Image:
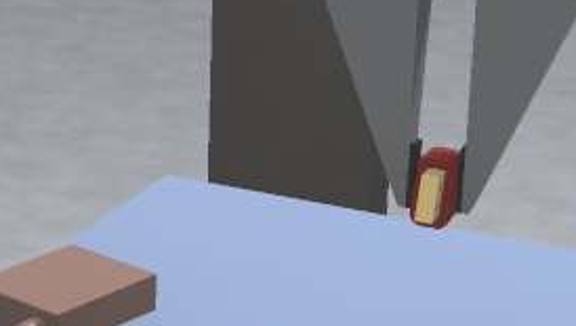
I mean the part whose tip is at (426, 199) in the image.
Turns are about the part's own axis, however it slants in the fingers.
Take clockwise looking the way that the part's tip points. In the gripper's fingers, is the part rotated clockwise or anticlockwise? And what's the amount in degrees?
anticlockwise, 4°
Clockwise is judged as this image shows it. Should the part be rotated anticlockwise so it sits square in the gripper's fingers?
yes
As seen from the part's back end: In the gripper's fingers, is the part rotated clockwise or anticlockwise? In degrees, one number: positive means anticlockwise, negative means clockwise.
4
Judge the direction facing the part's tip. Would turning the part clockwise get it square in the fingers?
no
